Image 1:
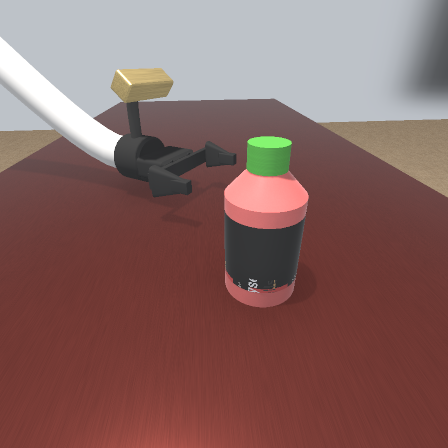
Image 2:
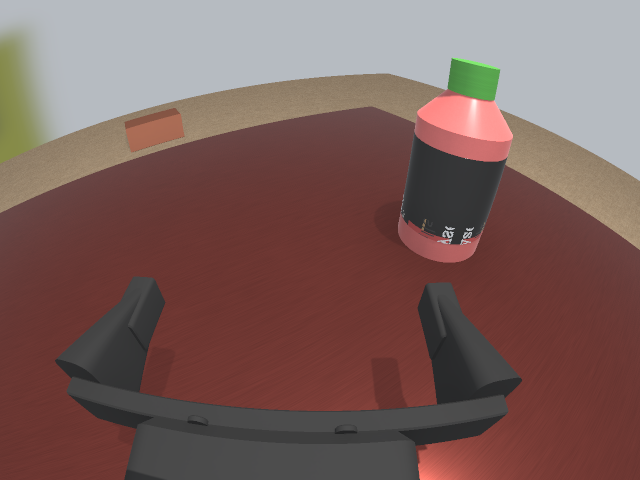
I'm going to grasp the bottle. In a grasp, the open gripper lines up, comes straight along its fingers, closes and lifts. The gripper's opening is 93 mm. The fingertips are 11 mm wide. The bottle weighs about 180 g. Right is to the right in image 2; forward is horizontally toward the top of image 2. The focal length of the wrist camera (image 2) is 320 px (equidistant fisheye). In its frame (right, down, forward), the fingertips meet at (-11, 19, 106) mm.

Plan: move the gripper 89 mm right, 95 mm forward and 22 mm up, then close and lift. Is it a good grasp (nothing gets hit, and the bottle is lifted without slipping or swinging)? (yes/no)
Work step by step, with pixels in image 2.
Open fingertips: (378, 135) and (519, 150)
Their height above the table: 71 mm
Way in: clear.
The fingers overlap it by 25 mm from their tips.
Width at the pads: 56 mm
Once gripped, the pads press on it about 10° from head-on.
Weight: about 180 g
Center of mass: (454, 172)
The pads can hold that.
Answer: yes

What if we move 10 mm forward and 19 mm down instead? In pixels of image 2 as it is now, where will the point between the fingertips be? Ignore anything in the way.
(290, 307)

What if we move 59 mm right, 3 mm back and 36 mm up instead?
(488, 216)

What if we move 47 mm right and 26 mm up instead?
(440, 238)
